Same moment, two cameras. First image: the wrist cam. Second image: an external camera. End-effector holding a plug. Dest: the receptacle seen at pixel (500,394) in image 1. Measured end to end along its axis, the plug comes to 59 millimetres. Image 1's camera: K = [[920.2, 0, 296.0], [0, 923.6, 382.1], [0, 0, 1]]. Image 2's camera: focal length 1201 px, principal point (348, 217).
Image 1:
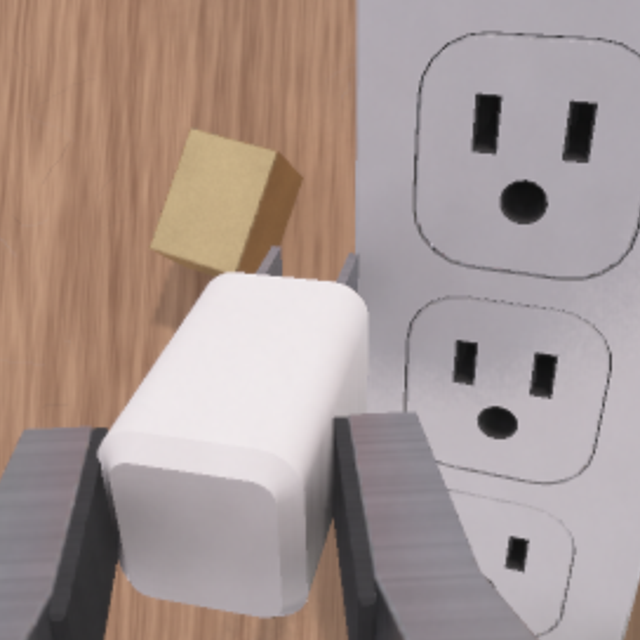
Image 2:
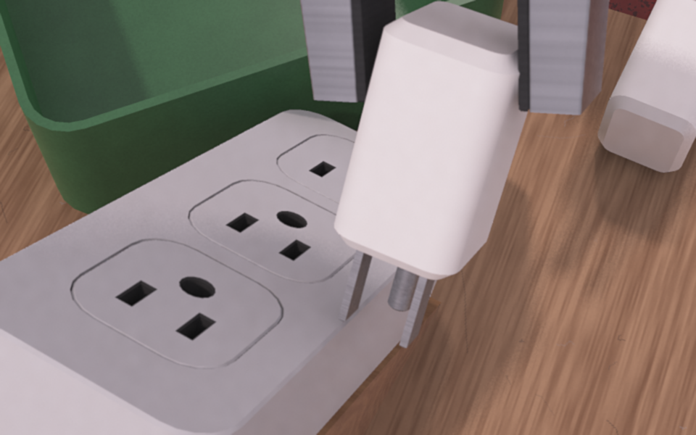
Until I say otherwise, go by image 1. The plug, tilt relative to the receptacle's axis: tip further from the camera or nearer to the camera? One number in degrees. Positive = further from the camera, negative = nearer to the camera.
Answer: 2
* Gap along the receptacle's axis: 2 mm
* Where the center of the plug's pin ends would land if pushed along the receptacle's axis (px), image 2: (384, 325)

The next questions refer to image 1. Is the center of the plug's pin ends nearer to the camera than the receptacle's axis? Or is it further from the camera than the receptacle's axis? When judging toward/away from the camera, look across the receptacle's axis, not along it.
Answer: Nearer

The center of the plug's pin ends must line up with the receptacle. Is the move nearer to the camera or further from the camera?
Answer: Further

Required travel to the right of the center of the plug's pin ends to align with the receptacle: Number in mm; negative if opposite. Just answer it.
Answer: 35

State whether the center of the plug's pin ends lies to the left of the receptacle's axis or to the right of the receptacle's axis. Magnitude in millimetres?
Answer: Left, 35 mm
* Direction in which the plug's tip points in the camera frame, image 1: [0.25, -0.56, 0.79]
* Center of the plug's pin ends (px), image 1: (316, 294)
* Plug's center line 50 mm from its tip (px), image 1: (222, 492)
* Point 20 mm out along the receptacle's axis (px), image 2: (307, 145)
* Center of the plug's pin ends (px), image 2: (387, 317)
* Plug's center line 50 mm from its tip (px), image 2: (457, 75)
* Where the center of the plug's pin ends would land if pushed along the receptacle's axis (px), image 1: (320, 288)
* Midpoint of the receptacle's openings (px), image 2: (279, 228)

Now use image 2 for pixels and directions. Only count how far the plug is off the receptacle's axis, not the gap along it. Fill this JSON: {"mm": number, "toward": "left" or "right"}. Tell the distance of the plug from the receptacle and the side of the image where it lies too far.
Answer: {"mm": 26, "toward": "right"}
